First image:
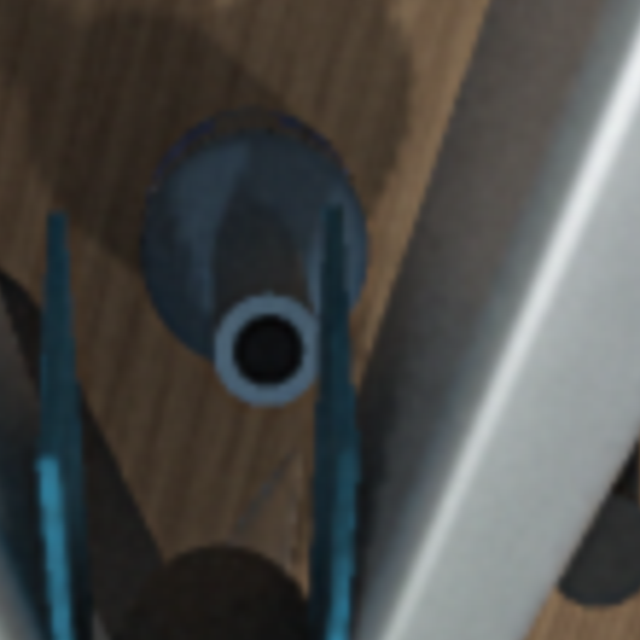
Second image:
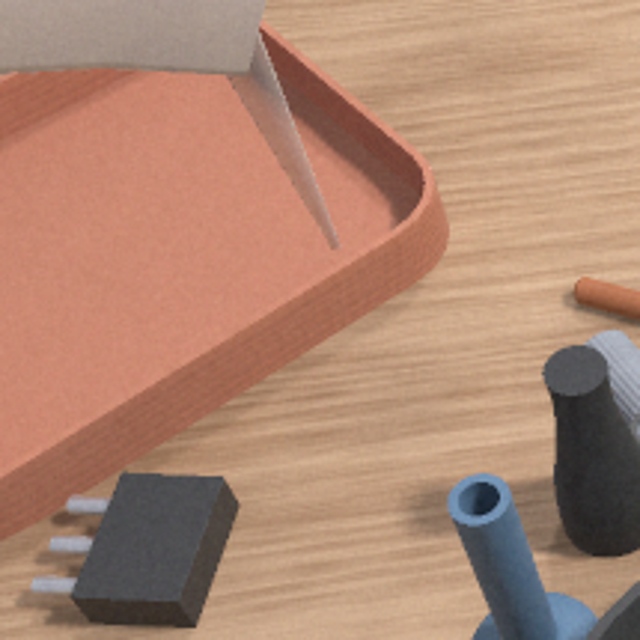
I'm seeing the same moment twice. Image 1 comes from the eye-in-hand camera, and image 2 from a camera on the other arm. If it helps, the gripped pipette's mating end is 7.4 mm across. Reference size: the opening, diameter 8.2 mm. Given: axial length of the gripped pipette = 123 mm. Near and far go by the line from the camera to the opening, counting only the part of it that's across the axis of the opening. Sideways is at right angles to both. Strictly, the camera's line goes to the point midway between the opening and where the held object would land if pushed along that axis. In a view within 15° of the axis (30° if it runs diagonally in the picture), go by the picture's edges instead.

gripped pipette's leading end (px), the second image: (335, 246)
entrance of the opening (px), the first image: (268, 351)
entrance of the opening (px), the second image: (478, 499)

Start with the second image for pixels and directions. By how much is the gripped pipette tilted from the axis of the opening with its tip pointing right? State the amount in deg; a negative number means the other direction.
+2.2

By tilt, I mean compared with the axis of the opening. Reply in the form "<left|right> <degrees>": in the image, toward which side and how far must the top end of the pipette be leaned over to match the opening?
right 2.2
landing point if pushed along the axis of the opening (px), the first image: (267, 289)
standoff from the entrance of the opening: 76.2 mm
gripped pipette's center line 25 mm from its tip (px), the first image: (266, 530)
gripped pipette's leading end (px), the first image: (293, 460)

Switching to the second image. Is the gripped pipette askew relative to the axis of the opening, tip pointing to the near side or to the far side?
far side

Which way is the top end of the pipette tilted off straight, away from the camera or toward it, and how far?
Toward the camera, 7.0 degrees
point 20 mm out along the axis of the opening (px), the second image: (456, 439)
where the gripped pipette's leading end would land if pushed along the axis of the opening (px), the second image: (445, 512)
